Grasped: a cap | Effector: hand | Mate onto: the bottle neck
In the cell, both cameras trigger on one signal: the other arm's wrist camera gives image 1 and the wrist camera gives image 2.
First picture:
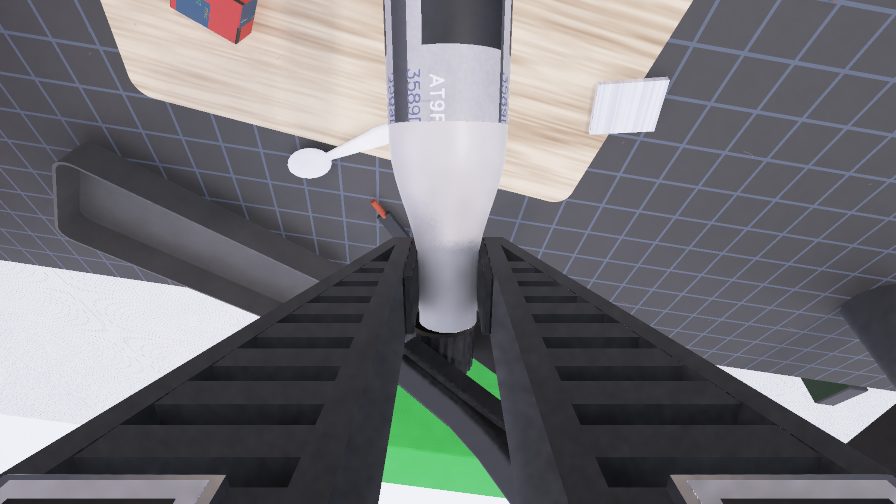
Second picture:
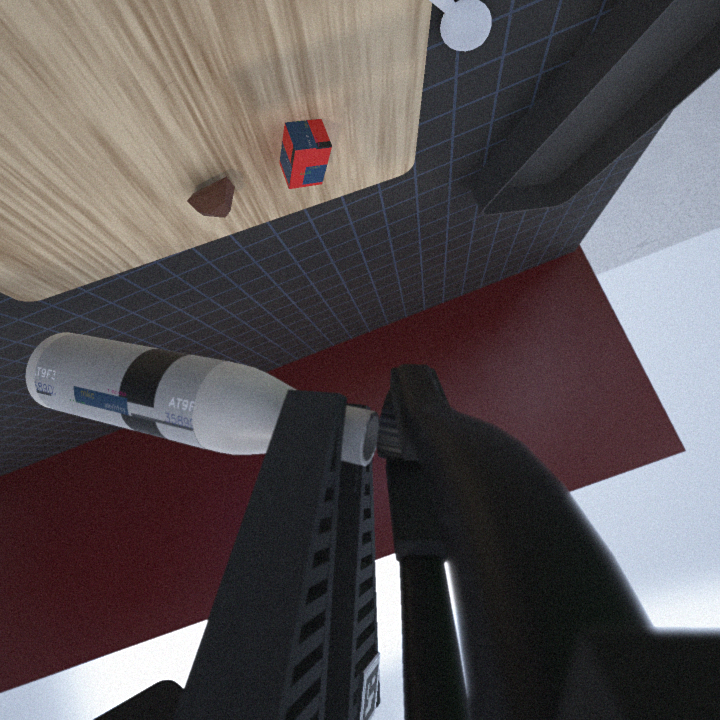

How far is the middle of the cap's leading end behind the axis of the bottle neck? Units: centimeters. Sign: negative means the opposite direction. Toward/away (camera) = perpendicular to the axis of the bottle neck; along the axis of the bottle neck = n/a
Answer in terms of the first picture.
0.53

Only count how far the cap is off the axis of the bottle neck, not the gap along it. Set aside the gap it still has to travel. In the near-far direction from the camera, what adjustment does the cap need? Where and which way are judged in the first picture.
Move it nearer the camera.

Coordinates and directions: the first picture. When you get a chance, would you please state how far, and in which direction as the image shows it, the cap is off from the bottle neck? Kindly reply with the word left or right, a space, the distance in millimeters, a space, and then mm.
left 2.1 mm

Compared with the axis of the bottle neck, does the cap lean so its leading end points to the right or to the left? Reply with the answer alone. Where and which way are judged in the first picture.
Right
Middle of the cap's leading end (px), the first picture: [439, 320]
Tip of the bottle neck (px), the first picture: [448, 320]
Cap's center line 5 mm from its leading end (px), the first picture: [438, 337]
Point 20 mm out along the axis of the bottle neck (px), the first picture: [448, 390]
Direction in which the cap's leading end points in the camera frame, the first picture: [0.06, -0.96, -0.27]
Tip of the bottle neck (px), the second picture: [371, 438]
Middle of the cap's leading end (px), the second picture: [387, 421]
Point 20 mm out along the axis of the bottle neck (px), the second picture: [448, 455]
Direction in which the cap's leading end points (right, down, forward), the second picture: [-0.95, -0.16, 0.28]
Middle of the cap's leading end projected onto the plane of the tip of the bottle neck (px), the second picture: [377, 419]
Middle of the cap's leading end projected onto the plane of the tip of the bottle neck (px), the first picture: [439, 311]
